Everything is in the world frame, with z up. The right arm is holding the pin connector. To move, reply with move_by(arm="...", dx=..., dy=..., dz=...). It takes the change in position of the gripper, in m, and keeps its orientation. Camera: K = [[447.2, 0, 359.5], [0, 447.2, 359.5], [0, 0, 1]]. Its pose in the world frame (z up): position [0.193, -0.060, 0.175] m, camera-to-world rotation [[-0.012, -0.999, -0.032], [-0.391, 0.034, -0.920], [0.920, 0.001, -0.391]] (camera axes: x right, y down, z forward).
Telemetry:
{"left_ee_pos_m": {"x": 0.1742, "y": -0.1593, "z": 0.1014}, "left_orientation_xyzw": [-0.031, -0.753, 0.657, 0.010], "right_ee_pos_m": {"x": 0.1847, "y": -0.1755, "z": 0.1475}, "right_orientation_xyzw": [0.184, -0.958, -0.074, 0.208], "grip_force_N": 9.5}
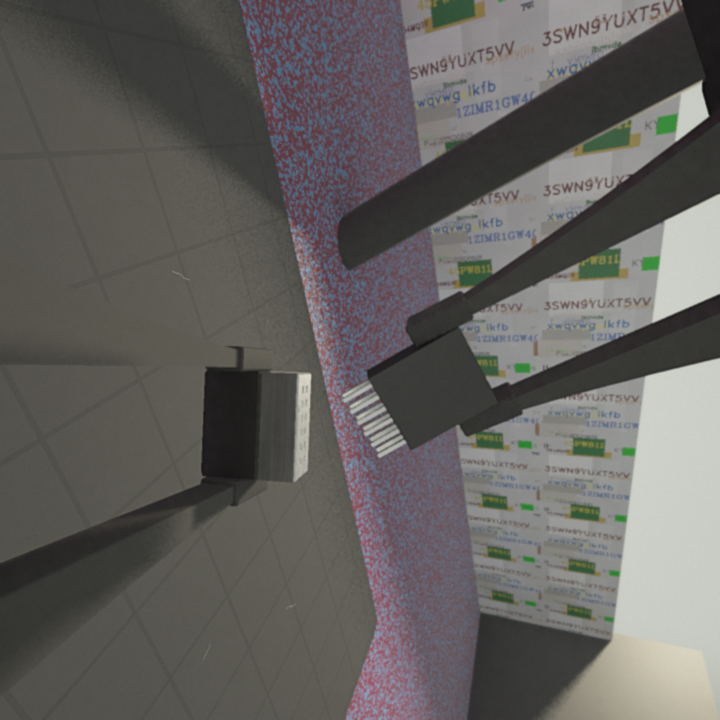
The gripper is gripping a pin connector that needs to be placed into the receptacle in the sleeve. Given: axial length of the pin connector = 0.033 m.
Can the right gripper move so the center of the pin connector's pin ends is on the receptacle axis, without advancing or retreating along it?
move_by(arm="right", dx=0.0007, dy=0.0061, dz=0.0017)
